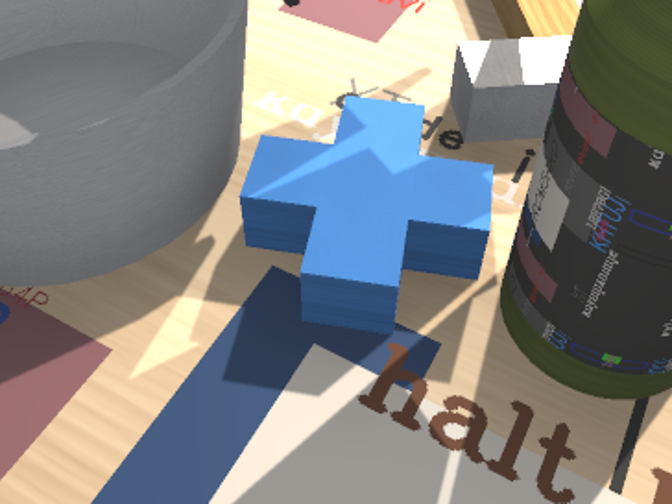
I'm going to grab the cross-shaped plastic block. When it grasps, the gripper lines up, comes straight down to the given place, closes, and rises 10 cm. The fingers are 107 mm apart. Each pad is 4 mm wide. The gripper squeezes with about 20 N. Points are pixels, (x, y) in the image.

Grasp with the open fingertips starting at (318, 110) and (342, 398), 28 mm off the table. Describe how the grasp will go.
The fingers miss it, and close on air.
